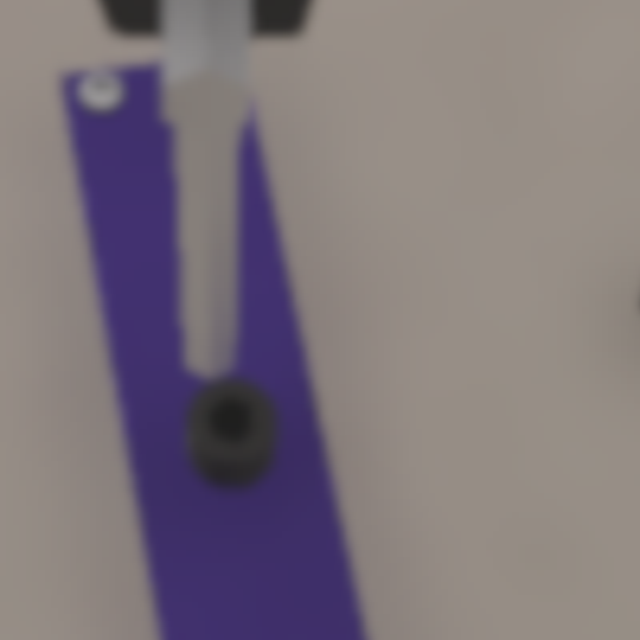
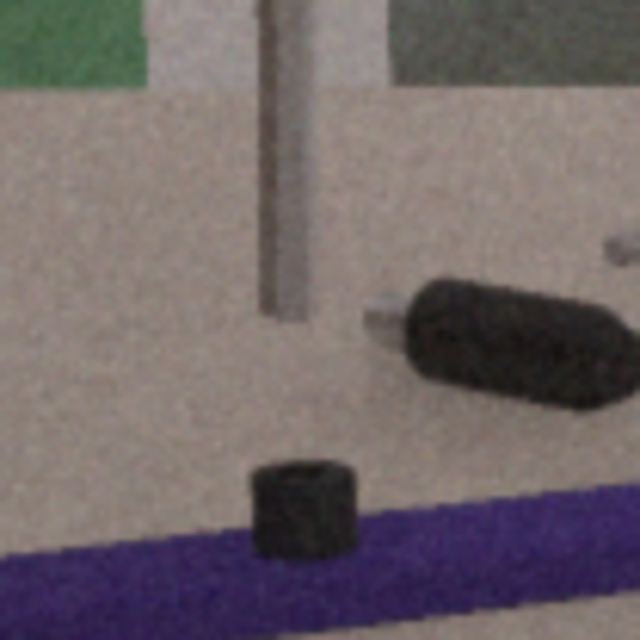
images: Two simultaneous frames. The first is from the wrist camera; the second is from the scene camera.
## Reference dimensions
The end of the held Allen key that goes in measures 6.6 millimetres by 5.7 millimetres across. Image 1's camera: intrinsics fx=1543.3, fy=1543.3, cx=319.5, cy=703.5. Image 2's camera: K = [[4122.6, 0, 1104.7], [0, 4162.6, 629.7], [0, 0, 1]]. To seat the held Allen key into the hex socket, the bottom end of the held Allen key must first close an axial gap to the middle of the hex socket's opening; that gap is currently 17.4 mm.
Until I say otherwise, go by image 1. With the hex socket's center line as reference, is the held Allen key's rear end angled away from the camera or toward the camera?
away
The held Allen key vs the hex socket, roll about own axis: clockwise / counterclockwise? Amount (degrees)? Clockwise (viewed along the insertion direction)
Unclear from this view: somewhere between 26 degrees clockwise and 4 degrees counterclockwise. I'd look again from closer, or from another side.
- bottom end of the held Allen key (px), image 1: [210, 356]
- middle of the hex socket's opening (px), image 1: [232, 419]
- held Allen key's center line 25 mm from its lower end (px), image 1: [208, 226]
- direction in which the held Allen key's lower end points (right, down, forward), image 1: [-0.06, 0.31, 0.95]
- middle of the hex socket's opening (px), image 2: [302, 471]
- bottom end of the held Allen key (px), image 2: [288, 316]
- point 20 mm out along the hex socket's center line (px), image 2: [294, 298]
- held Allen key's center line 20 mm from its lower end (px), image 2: [287, 140]
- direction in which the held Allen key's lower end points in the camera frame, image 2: [-0.04, 0.97, 0.25]
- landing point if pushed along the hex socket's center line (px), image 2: [296, 467]
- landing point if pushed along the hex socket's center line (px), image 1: [211, 422]
